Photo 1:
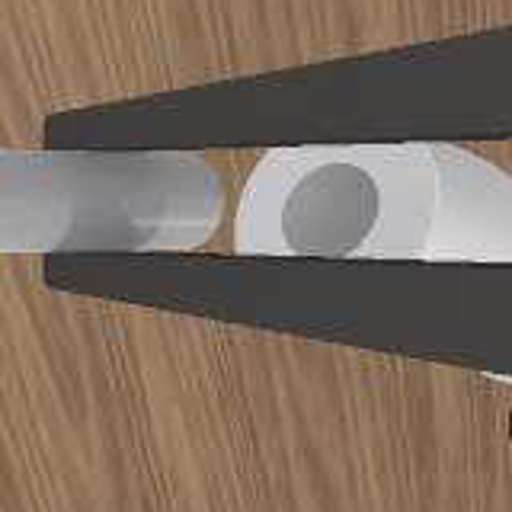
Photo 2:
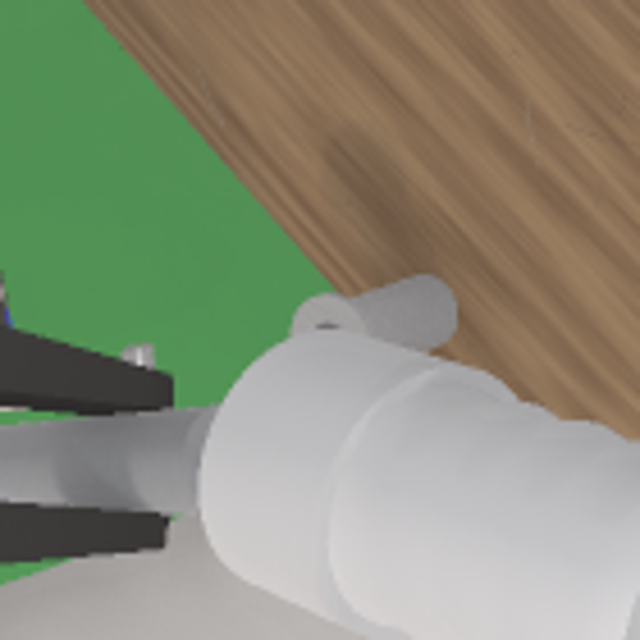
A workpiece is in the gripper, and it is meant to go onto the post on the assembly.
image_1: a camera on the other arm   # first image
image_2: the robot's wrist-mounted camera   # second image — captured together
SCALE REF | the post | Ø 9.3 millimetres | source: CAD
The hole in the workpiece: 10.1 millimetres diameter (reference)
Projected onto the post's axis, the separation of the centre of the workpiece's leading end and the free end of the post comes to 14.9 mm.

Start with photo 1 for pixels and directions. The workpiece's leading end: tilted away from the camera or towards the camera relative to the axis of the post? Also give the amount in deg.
Away, 1°

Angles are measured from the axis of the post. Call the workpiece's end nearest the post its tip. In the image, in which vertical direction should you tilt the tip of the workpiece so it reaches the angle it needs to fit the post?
Down

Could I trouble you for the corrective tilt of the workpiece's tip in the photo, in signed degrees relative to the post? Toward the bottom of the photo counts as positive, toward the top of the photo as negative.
+16°

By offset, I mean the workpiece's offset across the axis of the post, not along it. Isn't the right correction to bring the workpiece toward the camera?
No

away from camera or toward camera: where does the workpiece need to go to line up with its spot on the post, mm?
away from camera, 4.4 mm

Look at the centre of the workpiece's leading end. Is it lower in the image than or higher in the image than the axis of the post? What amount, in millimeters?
Lower, 1.1 mm

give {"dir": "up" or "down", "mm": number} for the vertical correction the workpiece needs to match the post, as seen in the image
{"dir": "up", "mm": 1.1}
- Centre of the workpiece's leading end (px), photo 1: (328, 211)
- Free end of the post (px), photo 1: (181, 201)
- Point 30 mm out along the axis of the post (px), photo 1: (386, 201)
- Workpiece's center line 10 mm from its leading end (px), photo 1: (394, 239)
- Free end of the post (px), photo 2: (225, 458)
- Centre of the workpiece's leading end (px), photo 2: (305, 460)
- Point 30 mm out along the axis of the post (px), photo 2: (489, 442)
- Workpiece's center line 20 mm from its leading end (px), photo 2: (482, 528)
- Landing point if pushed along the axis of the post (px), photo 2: (184, 467)
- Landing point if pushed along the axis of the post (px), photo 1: (221, 212)

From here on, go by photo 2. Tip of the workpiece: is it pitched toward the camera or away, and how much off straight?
Away, 3°

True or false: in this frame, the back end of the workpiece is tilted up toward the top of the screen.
False

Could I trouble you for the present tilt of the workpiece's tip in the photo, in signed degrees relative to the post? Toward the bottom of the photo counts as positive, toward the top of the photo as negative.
-16°
